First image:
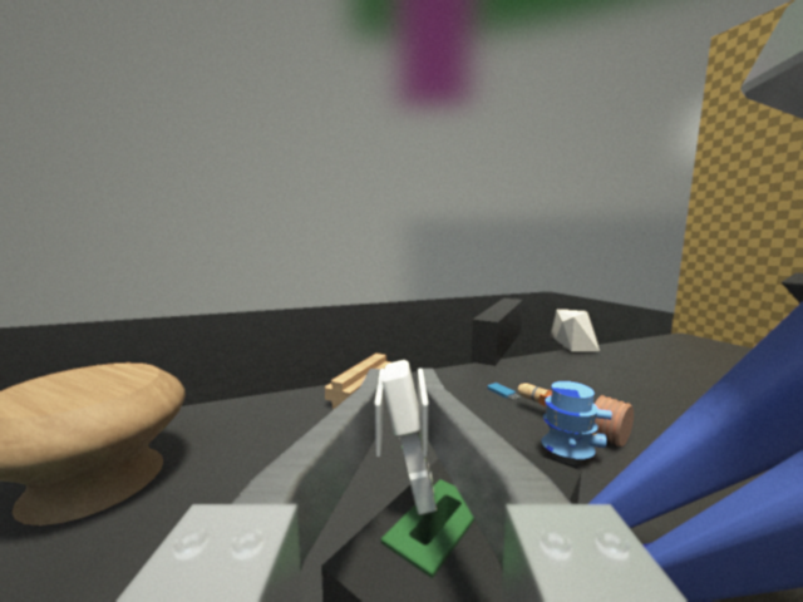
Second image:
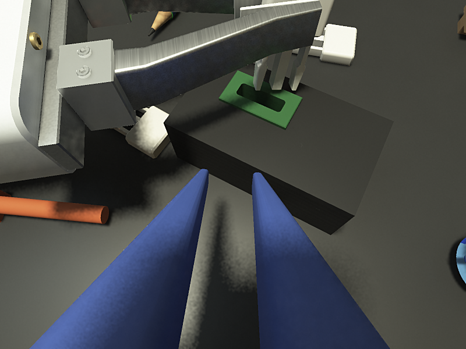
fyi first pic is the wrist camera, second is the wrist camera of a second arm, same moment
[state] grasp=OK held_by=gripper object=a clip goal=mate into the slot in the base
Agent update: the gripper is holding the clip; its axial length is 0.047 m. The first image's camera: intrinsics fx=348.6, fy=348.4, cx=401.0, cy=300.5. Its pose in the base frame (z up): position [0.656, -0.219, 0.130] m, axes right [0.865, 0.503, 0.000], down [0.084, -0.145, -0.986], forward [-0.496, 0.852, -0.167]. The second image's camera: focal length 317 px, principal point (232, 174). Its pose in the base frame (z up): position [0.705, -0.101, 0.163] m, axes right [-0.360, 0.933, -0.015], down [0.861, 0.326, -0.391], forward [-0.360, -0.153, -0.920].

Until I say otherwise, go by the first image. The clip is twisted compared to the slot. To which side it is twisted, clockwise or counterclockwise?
Counterclockwise
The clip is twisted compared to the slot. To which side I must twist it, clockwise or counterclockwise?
Clockwise
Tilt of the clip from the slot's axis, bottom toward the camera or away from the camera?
toward
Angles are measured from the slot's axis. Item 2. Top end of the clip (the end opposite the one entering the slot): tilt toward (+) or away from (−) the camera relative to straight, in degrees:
-9°
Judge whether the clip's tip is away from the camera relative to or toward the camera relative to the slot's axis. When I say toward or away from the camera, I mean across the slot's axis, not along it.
away
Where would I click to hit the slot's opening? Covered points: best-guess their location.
(436, 517)
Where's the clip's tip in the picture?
(426, 495)
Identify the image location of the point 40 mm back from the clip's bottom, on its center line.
(399, 385)
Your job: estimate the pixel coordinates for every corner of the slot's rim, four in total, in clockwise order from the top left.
(445, 493), (463, 502), (426, 547), (407, 535)
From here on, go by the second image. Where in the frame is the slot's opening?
(260, 97)
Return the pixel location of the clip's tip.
(274, 86)
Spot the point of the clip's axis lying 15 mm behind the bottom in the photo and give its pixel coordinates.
(282, 57)
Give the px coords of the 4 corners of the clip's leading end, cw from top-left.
(252, 82), (292, 82), (296, 90), (255, 90)
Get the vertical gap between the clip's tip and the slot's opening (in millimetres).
3 mm
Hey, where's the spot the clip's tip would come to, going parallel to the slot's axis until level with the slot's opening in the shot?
(274, 89)
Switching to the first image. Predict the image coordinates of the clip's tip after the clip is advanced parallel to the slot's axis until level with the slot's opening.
(425, 502)
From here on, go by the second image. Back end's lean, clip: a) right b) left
a
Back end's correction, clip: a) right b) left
b
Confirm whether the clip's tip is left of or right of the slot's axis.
right
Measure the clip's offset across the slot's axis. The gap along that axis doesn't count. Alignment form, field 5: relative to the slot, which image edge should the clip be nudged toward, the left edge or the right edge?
Left edge
